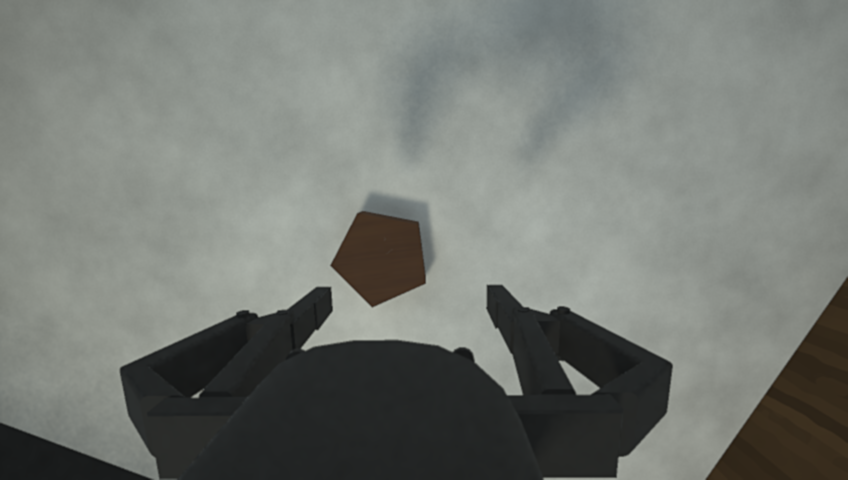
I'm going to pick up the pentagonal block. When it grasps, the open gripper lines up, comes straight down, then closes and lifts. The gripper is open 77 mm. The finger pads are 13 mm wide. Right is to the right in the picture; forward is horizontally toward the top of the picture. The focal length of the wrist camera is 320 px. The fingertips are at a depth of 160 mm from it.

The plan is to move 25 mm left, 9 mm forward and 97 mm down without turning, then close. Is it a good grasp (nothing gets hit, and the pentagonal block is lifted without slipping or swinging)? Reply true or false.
true
